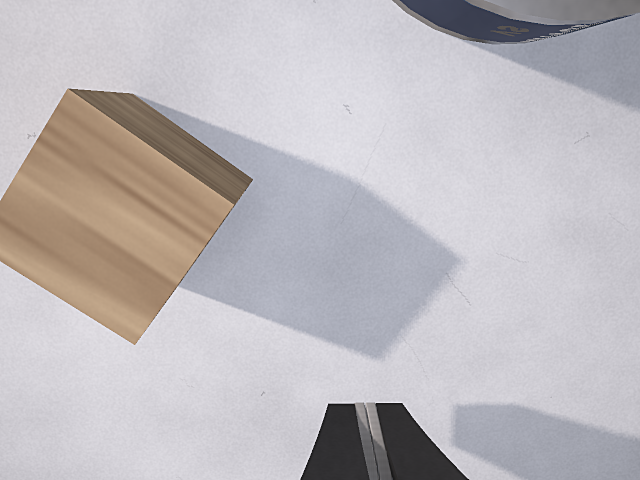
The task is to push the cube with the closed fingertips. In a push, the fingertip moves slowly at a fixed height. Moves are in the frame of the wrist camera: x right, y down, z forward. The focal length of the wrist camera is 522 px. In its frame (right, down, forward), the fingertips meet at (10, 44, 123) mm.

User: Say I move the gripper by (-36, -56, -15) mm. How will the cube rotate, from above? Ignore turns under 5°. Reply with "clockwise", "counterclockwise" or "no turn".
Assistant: counterclockwise

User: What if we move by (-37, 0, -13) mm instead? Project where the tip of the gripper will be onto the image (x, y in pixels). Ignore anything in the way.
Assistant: (191, 447)

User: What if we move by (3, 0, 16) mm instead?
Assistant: (371, 404)

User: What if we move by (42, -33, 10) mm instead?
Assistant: (525, 282)
